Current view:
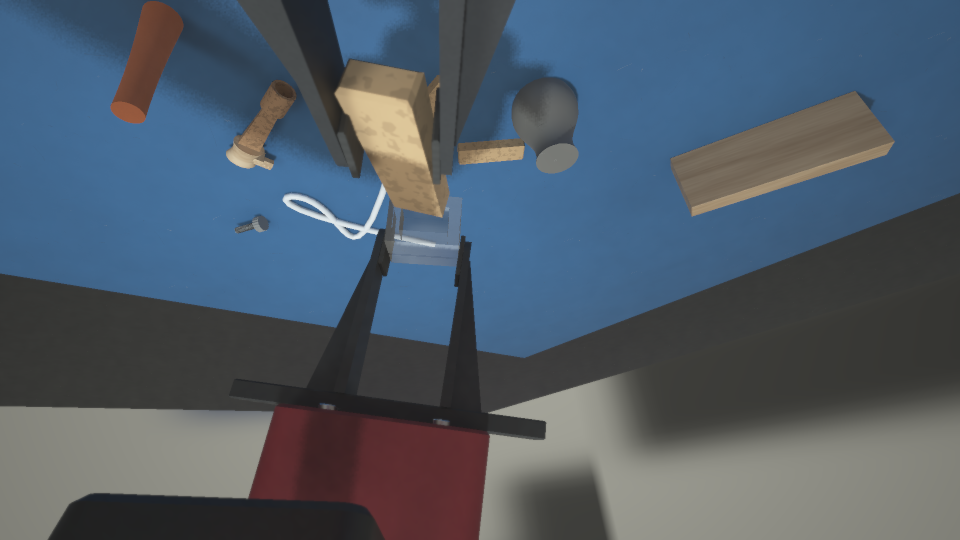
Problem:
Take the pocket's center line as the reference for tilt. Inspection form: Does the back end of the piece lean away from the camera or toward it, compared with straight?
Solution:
The back end leans 3° toward the camera.

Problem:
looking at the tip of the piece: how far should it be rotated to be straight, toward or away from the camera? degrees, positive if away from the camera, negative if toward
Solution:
-3°

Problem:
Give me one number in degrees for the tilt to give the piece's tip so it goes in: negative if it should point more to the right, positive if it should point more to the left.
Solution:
+7°

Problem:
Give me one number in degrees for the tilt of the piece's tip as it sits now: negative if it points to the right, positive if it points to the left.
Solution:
-7°

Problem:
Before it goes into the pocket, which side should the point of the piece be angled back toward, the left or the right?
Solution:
It should be angled back toward the left.

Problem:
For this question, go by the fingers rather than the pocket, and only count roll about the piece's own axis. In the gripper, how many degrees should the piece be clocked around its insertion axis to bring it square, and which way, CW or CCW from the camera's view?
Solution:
12° CCW

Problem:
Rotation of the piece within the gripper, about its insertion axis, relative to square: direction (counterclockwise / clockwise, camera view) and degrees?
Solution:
clockwise, 12°

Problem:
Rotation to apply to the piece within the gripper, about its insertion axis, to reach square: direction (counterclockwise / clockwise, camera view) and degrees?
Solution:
counterclockwise, 12°

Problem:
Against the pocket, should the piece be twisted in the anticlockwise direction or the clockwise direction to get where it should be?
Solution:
anticlockwise

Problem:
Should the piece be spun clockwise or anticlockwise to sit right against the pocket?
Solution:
anticlockwise

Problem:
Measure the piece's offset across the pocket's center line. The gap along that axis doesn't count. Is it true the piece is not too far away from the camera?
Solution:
Yes

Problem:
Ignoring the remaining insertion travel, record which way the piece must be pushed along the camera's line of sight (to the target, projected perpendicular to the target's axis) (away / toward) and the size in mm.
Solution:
Away, 4.7 mm
